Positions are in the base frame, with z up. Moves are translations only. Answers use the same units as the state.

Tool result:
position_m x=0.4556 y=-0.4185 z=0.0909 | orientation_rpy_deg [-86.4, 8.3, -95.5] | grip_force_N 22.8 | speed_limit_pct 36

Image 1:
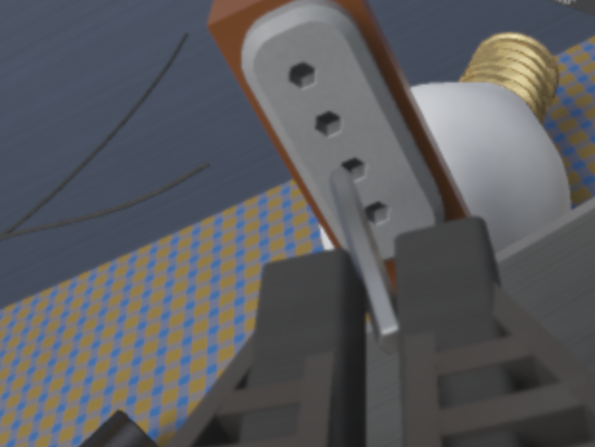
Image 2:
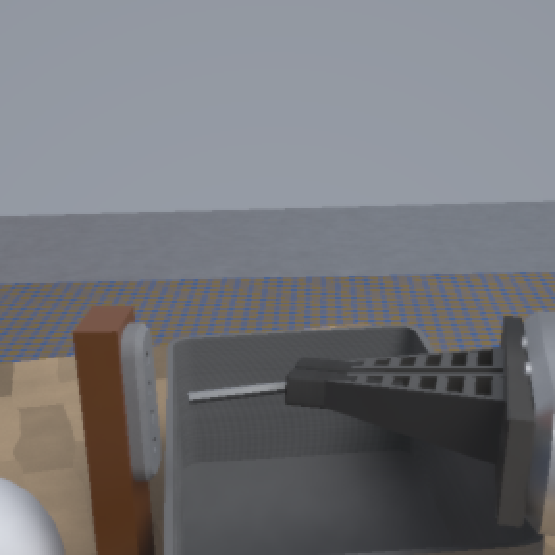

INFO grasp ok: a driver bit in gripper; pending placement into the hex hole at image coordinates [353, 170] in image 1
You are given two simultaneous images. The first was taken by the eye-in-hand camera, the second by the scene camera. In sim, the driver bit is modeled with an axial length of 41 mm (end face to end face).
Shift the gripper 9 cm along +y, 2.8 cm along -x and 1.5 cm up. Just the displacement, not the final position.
x=-0.0280 y=0.0900 z=0.0150
